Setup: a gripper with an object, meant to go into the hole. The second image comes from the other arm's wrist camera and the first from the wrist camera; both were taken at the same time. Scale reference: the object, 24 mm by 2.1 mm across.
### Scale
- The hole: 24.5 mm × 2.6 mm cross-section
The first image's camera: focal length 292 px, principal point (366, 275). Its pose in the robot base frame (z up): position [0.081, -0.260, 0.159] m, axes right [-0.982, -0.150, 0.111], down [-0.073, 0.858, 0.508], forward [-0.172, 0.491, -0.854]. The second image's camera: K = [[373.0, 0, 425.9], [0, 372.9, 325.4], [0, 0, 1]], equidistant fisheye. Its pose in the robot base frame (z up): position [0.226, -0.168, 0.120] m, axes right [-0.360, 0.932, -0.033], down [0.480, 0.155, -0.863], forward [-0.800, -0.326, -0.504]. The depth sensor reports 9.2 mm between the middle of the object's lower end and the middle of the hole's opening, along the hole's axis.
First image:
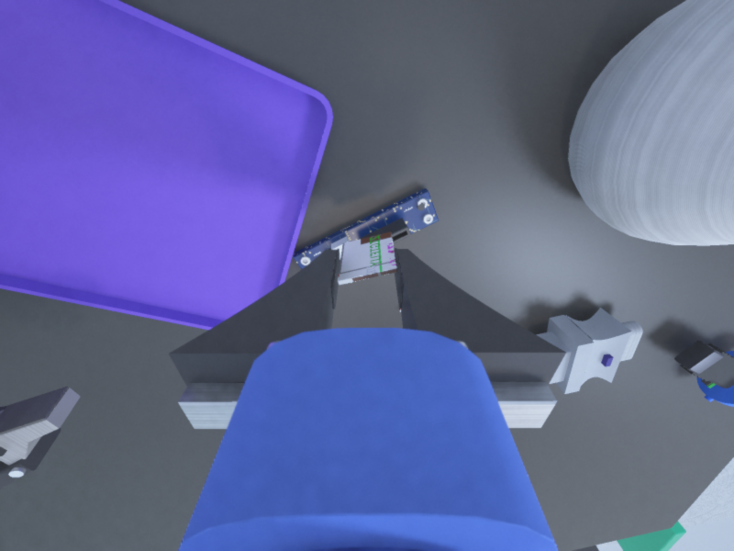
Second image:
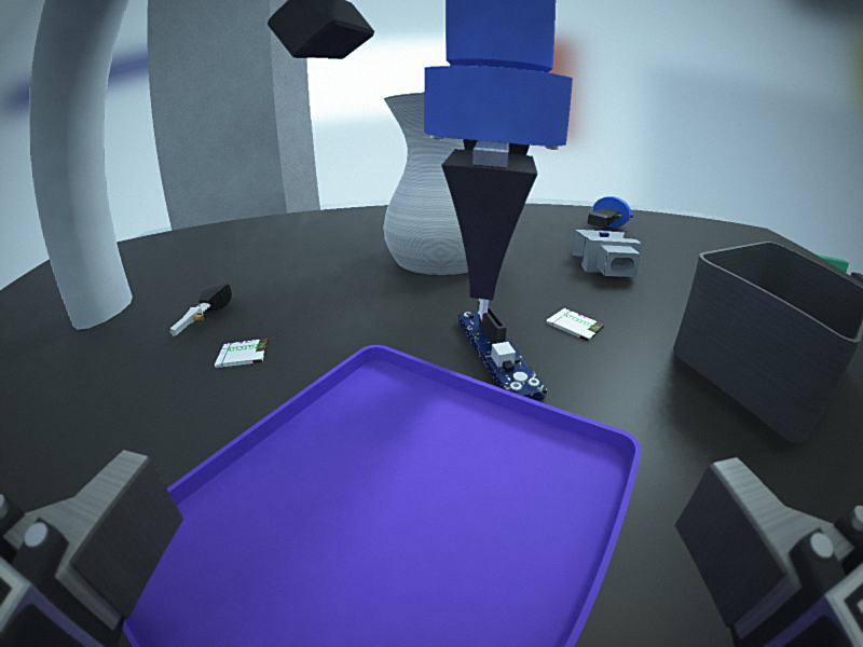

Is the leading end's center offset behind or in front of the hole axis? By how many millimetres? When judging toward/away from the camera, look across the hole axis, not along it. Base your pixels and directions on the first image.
9.5 mm in front
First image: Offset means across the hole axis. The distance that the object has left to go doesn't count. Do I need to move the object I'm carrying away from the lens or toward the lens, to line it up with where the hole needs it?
I need to move it away from the lens.
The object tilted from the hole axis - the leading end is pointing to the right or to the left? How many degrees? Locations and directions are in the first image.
7 degrees right
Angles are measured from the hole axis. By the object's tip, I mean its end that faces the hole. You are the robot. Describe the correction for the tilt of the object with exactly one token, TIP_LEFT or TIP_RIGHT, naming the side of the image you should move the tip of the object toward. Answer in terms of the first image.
TIP_LEFT
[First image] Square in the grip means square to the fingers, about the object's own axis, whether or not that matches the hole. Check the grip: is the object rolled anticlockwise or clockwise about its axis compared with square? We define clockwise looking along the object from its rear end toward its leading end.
anticlockwise
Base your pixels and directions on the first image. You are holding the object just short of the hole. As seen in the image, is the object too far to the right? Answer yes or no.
No
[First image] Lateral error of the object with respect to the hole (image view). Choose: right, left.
Left
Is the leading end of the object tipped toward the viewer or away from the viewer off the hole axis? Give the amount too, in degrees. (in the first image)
1 degree toward
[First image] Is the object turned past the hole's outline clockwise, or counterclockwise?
clockwise
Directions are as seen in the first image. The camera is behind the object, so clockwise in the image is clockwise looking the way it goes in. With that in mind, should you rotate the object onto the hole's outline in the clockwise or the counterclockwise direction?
Rotate it in the counterclockwise direction.
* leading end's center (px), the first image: (367, 239)
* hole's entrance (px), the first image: (385, 242)
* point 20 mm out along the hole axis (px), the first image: (393, 260)
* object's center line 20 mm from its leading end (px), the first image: (367, 260)
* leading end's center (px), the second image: (480, 309)
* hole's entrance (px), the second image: (492, 315)
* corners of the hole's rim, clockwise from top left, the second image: (482, 306), (486, 305), (503, 325), (498, 326)
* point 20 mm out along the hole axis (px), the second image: (494, 282)
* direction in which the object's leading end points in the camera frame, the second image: [0.00, 0.80, 0.60]
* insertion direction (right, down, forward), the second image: [0.03, 0.86, 0.50]
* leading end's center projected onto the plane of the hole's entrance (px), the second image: (479, 324)
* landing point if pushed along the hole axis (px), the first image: (365, 232)
